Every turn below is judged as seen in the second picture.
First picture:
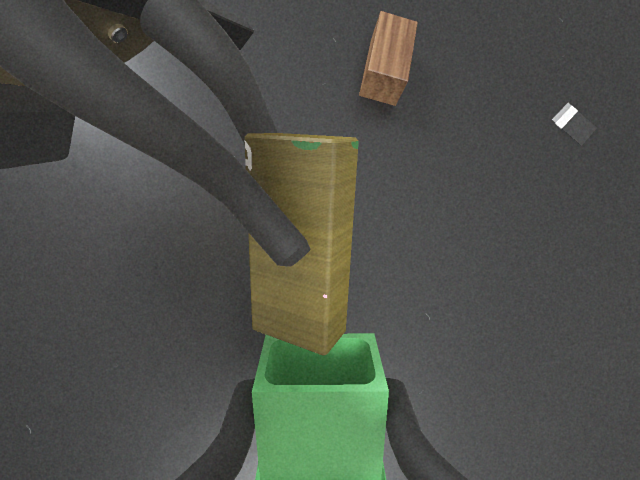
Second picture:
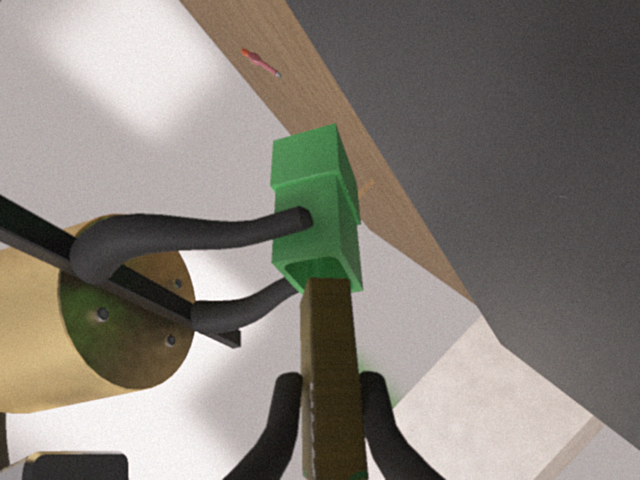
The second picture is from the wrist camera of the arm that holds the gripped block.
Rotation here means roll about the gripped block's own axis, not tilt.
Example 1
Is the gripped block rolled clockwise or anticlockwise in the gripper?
clockwise
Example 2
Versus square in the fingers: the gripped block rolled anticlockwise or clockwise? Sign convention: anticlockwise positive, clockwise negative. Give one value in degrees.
-12
